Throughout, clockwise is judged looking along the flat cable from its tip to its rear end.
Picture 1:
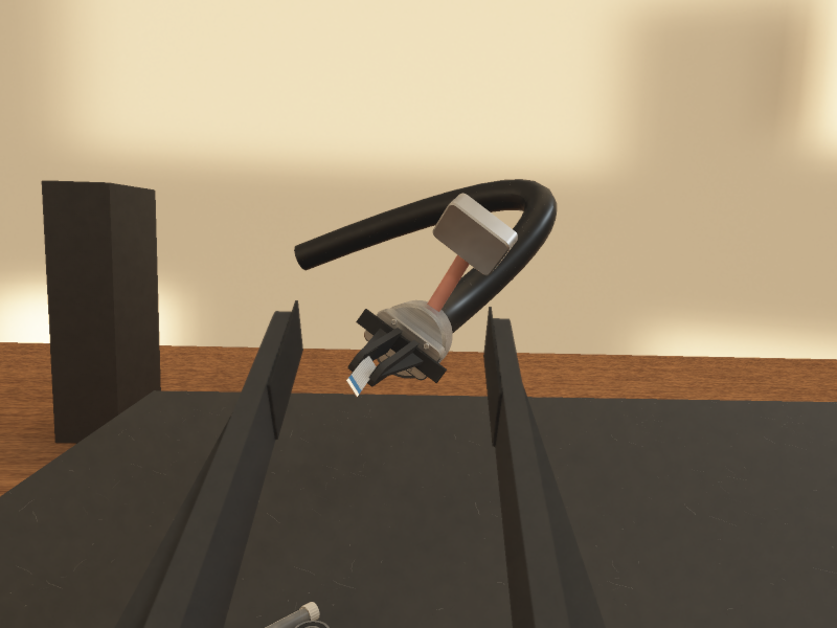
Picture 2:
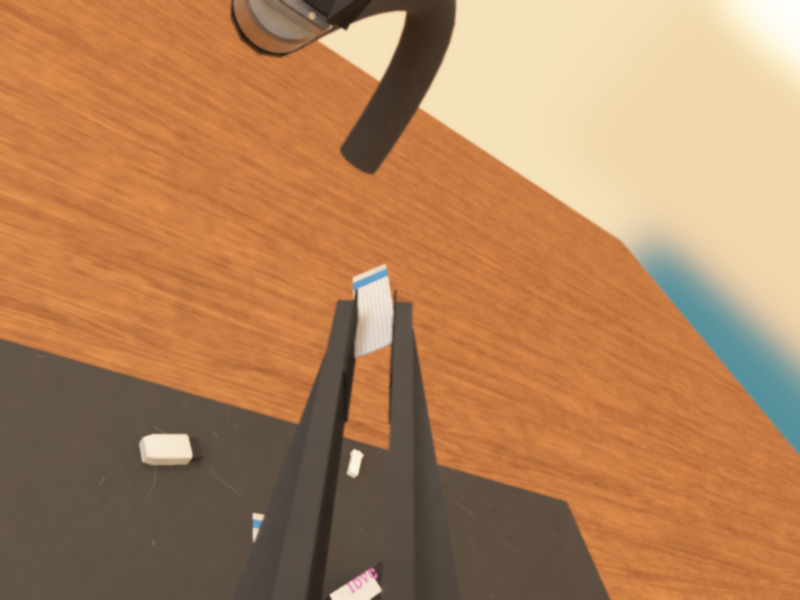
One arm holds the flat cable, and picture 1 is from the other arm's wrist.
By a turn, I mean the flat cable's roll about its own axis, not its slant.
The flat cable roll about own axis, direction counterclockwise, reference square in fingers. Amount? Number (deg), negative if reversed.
-25
